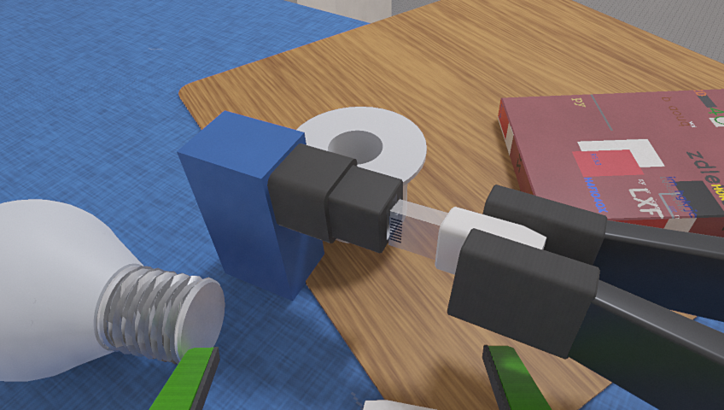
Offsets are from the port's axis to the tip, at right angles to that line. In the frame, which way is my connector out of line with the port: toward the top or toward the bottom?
bottom
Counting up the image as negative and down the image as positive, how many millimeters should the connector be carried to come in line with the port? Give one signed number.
-1.2 mm
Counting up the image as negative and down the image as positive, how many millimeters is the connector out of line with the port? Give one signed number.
+1.2 mm
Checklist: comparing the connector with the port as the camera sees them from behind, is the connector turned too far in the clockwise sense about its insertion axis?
Yes
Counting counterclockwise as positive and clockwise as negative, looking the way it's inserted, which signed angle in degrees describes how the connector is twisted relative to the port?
-12°
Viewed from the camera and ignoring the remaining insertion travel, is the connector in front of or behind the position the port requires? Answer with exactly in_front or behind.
in_front
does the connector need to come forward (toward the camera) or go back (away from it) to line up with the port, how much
back, 3.0 mm
